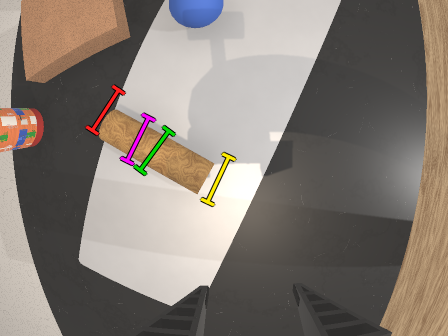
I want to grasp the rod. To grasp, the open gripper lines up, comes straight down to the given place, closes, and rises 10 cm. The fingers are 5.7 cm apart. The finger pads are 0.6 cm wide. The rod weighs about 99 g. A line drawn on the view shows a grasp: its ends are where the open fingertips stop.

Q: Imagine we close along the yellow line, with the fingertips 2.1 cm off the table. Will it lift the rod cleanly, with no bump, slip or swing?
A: No
